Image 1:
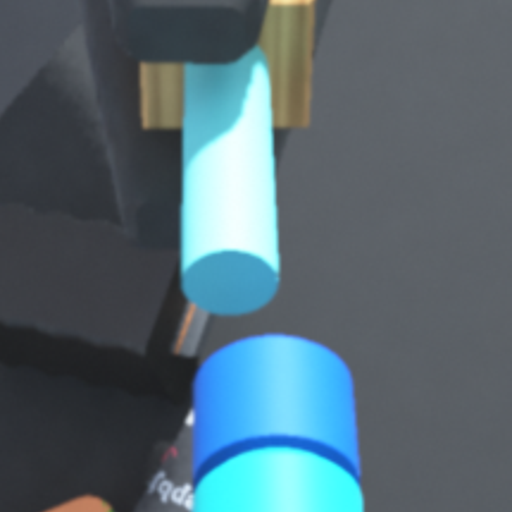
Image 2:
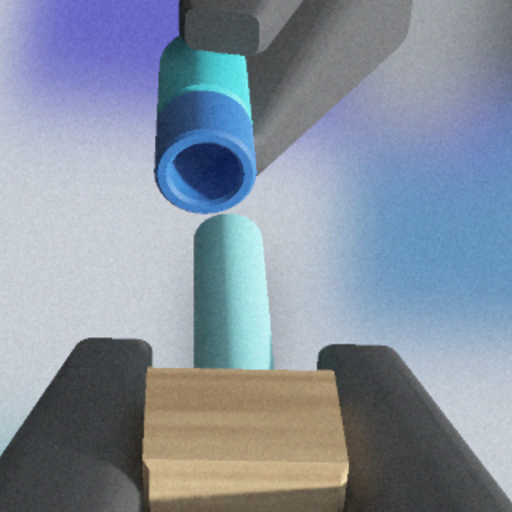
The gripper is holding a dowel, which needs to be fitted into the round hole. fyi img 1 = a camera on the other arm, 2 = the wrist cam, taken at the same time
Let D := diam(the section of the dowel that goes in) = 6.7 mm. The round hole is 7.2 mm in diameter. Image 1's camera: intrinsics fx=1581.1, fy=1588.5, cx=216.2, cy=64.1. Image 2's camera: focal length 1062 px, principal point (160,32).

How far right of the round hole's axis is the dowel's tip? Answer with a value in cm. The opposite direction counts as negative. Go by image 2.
+0.20
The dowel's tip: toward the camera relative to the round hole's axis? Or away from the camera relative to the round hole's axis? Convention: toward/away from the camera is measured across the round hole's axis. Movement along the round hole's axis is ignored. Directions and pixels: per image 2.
away
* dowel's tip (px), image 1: (229,282)
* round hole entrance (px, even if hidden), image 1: (272,384)
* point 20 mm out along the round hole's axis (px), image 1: (265,176)
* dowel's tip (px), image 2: (227,241)
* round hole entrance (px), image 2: (205,174)
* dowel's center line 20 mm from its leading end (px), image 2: (235,397)
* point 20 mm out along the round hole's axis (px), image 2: (208,308)
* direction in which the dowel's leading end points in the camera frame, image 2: [0.03, -0.46, 0.89]
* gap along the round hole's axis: 0.72 cm
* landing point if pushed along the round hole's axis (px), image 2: (225,197)
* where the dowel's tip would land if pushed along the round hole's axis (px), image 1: (230,363)
